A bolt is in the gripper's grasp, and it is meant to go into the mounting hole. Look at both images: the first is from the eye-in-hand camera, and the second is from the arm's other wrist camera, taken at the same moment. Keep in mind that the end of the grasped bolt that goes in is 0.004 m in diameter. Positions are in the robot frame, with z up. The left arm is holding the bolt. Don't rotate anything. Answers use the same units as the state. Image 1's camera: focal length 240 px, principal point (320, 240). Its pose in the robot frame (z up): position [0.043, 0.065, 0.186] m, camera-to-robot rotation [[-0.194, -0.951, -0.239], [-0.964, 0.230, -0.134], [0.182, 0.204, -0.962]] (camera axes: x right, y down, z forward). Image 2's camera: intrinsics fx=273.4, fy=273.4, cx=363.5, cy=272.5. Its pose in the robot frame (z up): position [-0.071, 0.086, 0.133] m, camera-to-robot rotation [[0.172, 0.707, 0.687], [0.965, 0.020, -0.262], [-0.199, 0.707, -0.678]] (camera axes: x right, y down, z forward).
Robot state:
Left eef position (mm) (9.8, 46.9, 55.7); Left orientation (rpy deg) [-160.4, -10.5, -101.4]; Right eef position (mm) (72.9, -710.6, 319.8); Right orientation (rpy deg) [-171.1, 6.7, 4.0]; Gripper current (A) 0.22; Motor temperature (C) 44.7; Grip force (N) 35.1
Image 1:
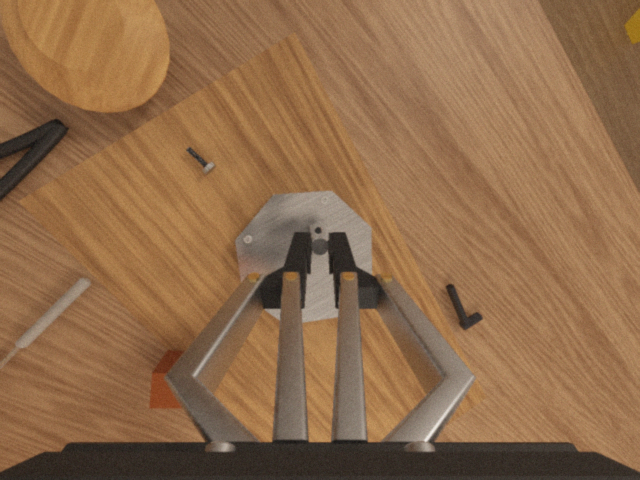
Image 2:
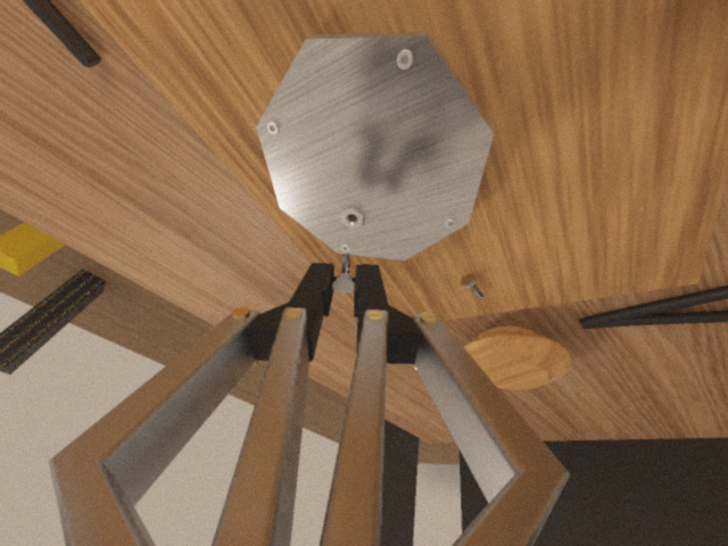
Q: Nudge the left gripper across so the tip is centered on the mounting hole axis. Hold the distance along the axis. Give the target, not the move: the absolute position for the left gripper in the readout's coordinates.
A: (9.2, 42.8, 55.7)

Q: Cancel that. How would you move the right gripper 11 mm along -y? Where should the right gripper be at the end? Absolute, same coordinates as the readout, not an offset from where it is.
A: (72.9, -721.6, 319.8)

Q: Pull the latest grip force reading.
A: 35.1 N
